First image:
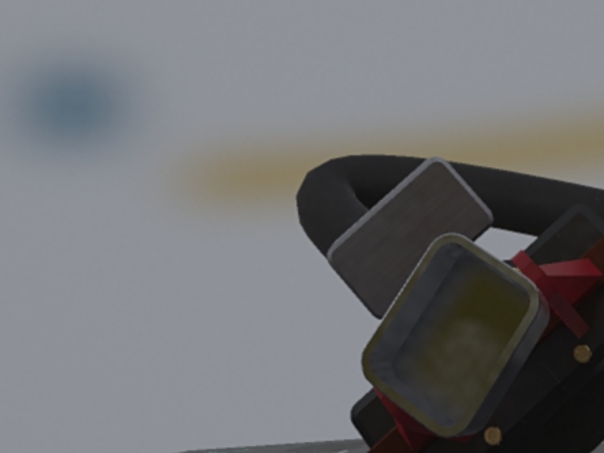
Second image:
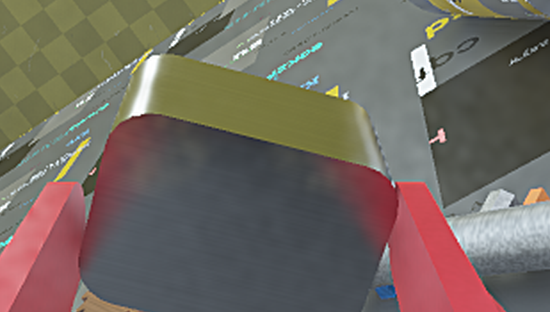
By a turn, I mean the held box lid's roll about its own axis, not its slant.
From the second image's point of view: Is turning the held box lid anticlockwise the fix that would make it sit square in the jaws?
yes
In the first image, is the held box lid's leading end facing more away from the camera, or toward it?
toward
